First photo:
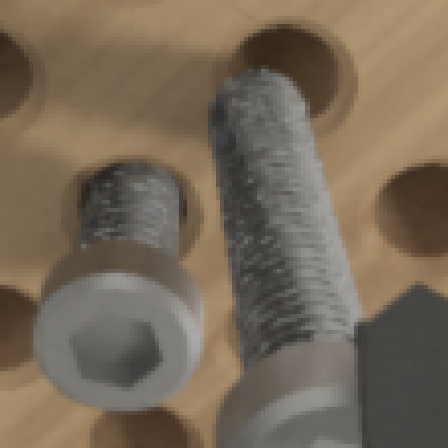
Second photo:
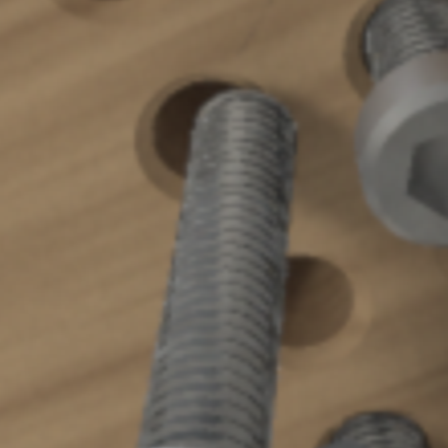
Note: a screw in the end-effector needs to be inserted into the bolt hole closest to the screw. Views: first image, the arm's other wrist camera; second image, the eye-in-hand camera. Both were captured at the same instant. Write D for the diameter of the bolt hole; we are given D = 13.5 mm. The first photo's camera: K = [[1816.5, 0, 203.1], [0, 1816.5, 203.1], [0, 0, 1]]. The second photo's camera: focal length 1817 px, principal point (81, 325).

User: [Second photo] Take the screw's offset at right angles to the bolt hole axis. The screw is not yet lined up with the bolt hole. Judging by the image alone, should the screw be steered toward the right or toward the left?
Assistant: Toward the left
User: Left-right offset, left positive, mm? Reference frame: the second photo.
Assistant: -4 mm
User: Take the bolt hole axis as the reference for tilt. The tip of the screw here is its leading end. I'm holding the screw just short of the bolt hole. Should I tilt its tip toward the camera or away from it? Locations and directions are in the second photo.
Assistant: Away from the camera.
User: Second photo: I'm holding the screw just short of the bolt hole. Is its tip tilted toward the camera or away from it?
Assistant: Toward the camera.
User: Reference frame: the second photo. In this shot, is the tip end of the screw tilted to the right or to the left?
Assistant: It's tilted to the right.
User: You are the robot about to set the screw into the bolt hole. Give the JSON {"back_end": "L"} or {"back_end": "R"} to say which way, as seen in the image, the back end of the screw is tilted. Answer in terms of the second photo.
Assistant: {"back_end": "L"}
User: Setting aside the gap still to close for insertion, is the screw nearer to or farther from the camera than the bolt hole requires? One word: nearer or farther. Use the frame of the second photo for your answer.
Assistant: nearer
